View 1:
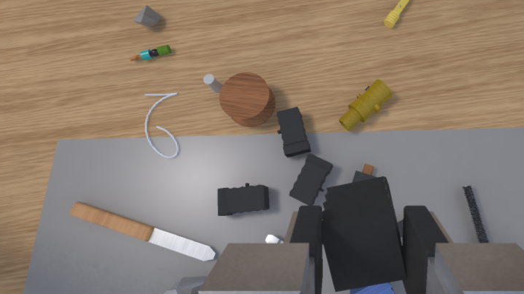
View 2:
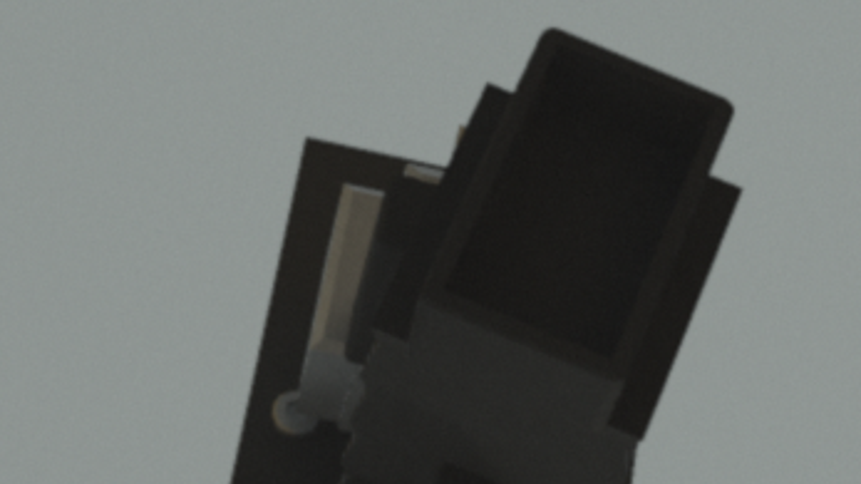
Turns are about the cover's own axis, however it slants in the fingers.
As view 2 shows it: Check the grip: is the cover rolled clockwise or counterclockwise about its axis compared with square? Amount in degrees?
clockwise, 13 degrees

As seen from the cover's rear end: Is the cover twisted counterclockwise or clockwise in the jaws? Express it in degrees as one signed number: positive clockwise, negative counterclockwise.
-13

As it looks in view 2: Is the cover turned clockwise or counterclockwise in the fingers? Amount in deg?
clockwise, 13 degrees
